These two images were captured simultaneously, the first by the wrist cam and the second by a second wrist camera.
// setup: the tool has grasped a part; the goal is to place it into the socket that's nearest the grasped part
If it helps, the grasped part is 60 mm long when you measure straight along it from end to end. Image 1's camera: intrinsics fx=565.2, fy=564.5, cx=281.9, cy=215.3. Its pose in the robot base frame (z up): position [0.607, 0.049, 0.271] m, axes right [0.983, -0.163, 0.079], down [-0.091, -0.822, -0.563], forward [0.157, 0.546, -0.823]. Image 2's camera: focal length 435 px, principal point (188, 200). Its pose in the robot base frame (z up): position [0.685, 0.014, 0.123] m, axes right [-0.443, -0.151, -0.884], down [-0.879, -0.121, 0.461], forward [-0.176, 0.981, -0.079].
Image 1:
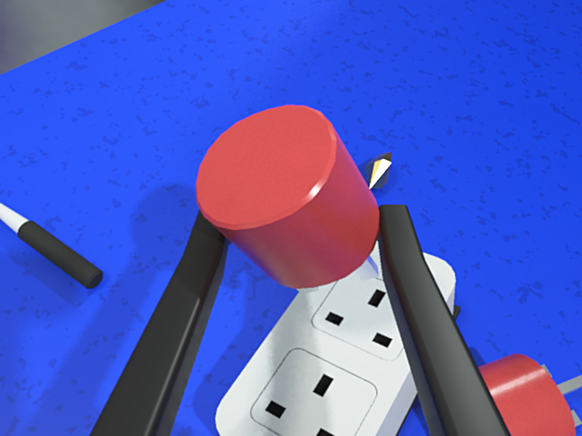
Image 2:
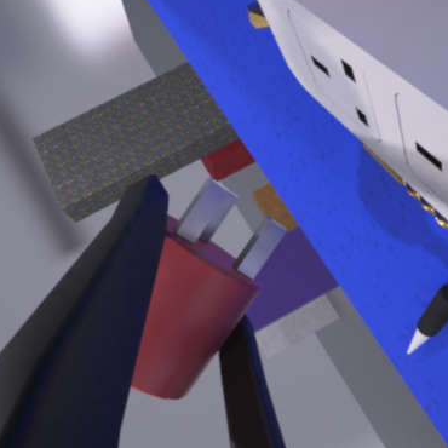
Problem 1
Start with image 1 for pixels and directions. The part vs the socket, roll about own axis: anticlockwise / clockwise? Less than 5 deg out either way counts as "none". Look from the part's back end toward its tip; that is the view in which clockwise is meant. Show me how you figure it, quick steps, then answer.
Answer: Across its tip, its midline runs from (301, 266) to (375, 248)
Matched to the socket, that would run from (305, 247) to (372, 268)
So it's rolled about 32° anticlockwise
Answer: Anticlockwise

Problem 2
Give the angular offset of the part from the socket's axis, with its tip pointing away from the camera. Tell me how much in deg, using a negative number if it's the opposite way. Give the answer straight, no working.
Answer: 10

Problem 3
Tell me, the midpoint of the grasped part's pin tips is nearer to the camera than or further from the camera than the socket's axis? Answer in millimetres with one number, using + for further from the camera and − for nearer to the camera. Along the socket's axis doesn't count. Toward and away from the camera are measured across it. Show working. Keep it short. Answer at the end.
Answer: Image 1: tip at (337, 257), socket at (368, 311)
Image 2: tip at (238, 196), socket at (335, 78)
Let g be the gap along the axis, d the offset away from image 1's camera, and s the offset to the right in image 1
s ≈ -9.0 mm
In image 1 it looks 19.9 mm out along the axis: 0.55 g + 0.83 d + 0.03 s = 19.9
In image 2 it looks 42.1 mm out along the axis: 0.97 g + 0.24 d - 0.07 s = 42.1
Solving: g = 43.9 mm, d = -4.8 mm
Answer: -4.8
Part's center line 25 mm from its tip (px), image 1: (310, 223)
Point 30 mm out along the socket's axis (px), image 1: (363, 267)
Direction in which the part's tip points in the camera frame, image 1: [0.42, 0.49, 0.76]
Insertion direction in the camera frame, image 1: [0.17, 0.68, 0.71]
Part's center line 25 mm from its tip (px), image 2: (193, 262)
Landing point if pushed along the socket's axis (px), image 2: (358, 104)
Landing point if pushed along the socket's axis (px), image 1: (348, 324)
